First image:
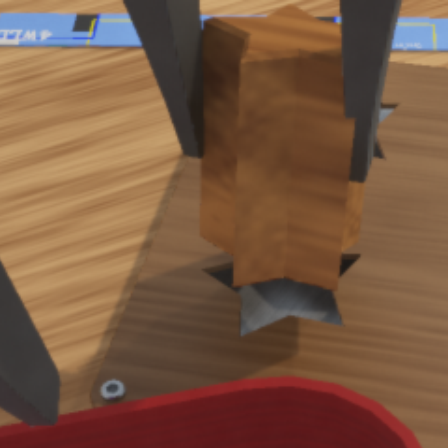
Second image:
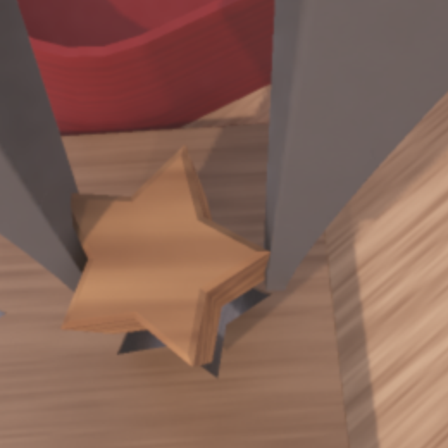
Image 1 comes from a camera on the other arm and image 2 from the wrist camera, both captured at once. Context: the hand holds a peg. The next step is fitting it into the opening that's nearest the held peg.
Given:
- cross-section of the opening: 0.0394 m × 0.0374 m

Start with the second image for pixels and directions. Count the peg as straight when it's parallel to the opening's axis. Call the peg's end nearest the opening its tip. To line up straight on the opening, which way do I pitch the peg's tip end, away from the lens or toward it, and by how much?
Toward the lens, 14°
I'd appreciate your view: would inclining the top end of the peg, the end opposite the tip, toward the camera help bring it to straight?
No
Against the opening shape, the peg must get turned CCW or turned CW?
CCW
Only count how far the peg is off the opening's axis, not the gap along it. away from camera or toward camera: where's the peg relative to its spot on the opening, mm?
away from camera, 2 mm
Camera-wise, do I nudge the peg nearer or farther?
nearer
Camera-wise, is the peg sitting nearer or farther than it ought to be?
farther
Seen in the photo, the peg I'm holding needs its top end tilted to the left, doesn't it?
No
